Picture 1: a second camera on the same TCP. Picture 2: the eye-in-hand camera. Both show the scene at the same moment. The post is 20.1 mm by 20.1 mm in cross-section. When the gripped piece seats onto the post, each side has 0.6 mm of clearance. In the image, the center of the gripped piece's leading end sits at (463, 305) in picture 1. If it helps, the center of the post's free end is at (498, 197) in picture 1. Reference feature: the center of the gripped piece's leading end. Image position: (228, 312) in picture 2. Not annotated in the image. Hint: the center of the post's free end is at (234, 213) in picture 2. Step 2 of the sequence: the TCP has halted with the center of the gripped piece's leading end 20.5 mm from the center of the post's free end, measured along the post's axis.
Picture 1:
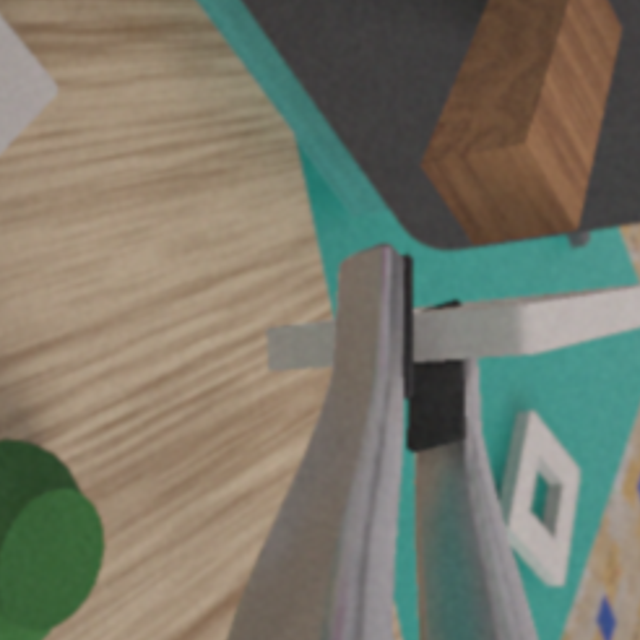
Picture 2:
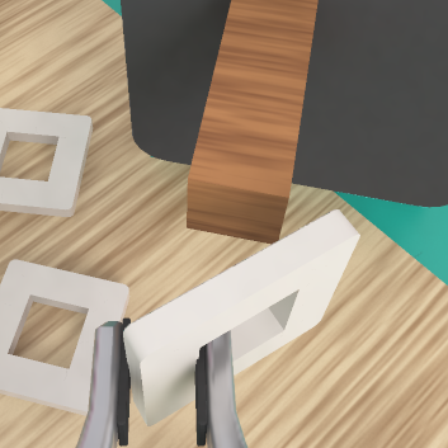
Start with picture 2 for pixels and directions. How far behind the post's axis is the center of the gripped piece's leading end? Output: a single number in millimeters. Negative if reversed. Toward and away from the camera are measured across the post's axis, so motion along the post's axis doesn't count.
2.0
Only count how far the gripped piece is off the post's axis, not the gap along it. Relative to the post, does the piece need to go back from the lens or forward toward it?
Forward toward the lens, 2.0 mm.
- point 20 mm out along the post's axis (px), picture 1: (468, 291)
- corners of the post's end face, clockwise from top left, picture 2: (187, 179), (289, 197), (277, 245), (186, 228)
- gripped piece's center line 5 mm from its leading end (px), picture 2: (242, 333)
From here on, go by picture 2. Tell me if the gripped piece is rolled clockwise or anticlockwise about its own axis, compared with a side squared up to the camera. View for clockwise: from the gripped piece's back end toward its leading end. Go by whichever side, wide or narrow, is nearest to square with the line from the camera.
clockwise
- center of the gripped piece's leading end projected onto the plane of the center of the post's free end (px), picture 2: (245, 220)
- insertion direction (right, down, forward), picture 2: [0.22, -0.80, 0.56]
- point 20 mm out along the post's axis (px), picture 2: (217, 302)
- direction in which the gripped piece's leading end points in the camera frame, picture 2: [-0.51, -0.71, 0.49]
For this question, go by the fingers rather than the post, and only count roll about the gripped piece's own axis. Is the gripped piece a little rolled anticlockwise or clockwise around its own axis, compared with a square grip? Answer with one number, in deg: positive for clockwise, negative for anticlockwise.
0
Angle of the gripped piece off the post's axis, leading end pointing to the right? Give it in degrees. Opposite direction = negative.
-43
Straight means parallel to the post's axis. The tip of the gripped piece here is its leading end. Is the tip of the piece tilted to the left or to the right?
The tip is tilted to the left.
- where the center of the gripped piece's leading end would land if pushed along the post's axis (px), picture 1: (493, 208)
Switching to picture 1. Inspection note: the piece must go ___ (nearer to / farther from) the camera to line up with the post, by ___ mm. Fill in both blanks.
Nearer to, 3.1 mm
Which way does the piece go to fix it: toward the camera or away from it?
Toward the camera, 3.1 mm.
